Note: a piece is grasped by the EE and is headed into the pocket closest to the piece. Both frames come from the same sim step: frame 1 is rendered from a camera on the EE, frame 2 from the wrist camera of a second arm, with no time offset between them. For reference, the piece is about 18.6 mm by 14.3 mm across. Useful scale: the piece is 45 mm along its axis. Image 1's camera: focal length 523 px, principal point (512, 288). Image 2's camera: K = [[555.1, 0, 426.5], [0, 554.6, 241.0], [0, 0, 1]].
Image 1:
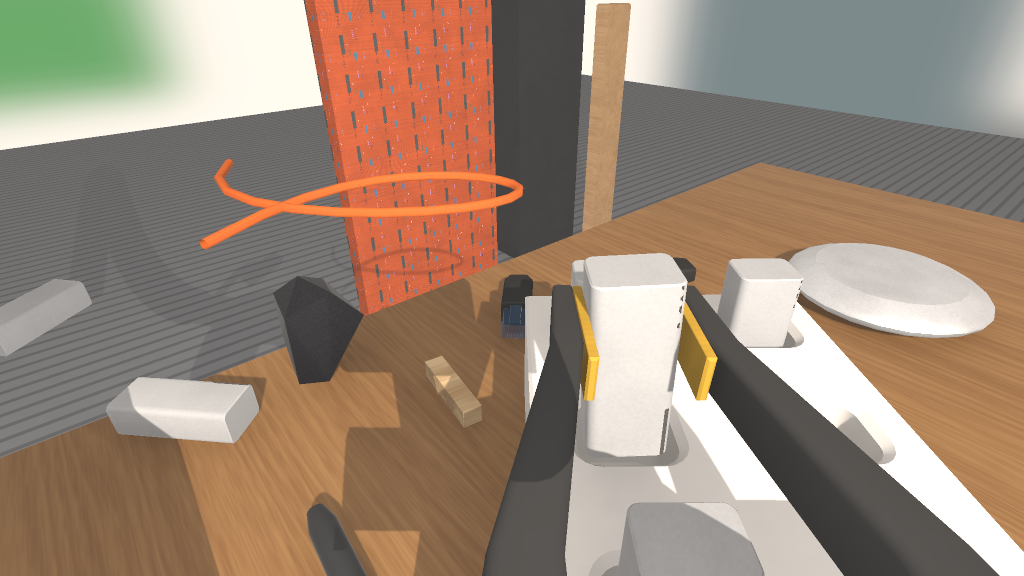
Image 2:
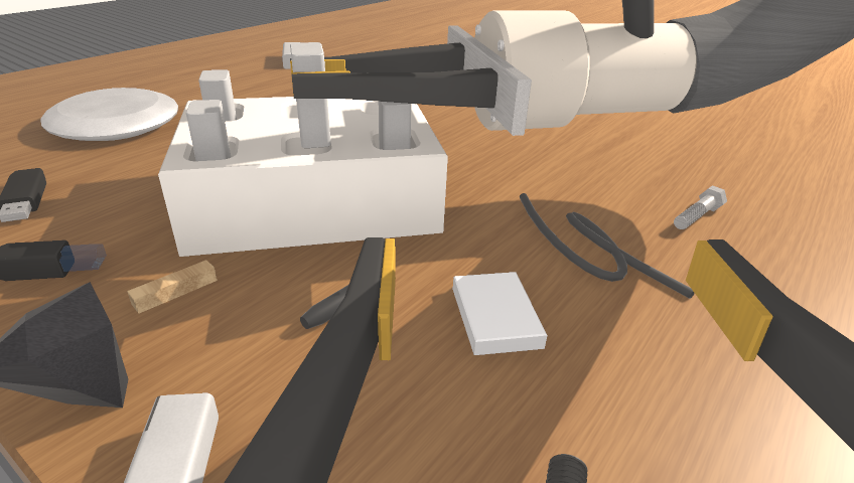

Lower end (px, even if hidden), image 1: (621, 435)
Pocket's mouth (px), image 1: (625, 427)
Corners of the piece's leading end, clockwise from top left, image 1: (581, 417), (651, 413), (665, 454), (588, 458)
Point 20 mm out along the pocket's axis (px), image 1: (633, 364)
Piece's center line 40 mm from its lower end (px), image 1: (631, 291)
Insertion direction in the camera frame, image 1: [0.01, 0.87, 0.50]
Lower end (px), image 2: (315, 139)
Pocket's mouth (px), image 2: (306, 142)
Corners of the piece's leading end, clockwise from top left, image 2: (300, 133), (327, 131), (330, 146), (302, 148)
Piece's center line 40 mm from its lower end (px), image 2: (307, 59)
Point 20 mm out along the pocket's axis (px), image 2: (302, 104)
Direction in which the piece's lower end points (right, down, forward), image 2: [-0.03, 0.81, 0.58]
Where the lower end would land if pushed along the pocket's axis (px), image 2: (315, 144)
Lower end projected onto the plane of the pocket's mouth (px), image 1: (620, 441)

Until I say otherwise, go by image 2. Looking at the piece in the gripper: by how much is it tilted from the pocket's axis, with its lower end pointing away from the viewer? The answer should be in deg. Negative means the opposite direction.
+2.3

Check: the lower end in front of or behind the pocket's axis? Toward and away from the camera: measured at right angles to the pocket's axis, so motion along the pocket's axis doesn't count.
In front
